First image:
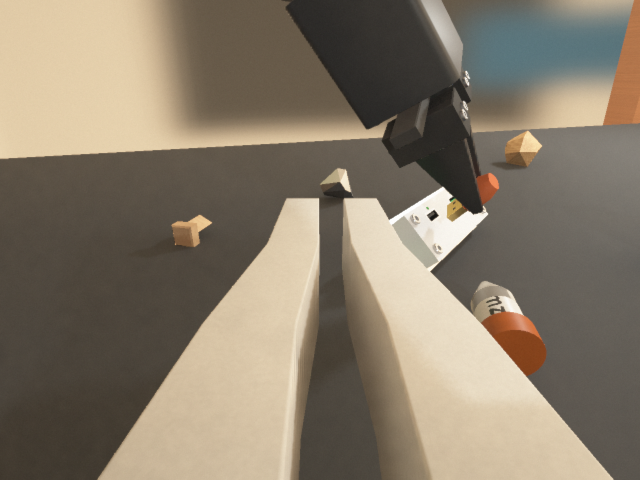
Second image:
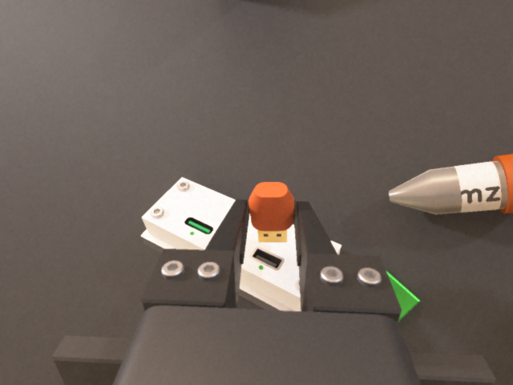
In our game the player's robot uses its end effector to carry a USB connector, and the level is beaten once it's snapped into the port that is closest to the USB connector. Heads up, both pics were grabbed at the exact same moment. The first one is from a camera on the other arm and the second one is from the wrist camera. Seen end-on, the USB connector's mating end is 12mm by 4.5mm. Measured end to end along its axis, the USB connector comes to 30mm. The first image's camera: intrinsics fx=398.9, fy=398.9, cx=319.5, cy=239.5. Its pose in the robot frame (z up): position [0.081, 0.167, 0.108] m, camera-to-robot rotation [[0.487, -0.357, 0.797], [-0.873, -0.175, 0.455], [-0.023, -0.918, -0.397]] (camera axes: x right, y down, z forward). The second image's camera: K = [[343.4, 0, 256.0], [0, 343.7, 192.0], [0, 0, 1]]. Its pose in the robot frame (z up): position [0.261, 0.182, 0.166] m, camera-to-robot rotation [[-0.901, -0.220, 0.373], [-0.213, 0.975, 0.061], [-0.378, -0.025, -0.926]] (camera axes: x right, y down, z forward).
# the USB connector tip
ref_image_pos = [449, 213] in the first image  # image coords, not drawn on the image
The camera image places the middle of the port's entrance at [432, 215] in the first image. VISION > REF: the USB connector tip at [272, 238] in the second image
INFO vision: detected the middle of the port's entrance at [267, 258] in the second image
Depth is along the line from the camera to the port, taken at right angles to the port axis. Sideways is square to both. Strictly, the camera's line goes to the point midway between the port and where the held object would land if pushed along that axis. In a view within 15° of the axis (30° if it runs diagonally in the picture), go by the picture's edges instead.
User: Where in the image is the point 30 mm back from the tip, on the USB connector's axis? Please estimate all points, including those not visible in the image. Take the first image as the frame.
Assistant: [492, 181]

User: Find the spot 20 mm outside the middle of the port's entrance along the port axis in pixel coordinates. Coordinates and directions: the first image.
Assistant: [459, 196]

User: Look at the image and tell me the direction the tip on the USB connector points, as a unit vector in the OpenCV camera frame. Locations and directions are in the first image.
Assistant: [-0.54, 0.52, 0.66]

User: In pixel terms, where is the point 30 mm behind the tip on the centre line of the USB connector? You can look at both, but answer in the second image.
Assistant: [271, 190]

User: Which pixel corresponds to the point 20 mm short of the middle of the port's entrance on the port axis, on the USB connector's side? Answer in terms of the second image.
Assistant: [266, 230]

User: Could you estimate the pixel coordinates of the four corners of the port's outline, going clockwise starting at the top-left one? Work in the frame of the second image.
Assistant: [257, 248], [282, 260], [277, 268], [251, 256]

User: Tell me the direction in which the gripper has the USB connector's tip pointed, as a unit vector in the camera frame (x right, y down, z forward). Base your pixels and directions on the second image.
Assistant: [0.06, 0.67, 0.74]

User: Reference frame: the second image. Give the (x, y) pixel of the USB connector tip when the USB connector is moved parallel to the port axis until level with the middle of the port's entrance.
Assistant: [272, 250]

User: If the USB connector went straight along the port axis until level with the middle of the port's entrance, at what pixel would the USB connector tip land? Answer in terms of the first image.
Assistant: [437, 222]

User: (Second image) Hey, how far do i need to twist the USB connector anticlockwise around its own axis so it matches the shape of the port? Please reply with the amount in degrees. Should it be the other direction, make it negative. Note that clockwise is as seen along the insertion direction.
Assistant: -28

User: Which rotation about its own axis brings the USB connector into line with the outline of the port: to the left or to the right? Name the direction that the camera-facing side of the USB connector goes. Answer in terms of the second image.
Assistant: Left

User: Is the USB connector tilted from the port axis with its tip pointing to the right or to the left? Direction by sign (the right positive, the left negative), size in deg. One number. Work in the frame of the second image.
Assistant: 1

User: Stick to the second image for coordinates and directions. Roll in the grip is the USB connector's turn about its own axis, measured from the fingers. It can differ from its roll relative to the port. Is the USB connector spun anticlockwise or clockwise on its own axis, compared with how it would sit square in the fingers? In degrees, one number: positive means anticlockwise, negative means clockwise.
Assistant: 1

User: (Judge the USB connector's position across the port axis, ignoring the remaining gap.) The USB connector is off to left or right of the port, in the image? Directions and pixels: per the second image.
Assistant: Right

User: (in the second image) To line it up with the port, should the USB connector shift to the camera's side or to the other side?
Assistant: the camera's side

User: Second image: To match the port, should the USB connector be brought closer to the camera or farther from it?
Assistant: Closer

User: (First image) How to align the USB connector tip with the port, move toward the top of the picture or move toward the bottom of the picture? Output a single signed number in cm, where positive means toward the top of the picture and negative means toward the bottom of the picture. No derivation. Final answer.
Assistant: 0.47

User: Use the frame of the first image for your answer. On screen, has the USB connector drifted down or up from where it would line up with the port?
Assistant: Down
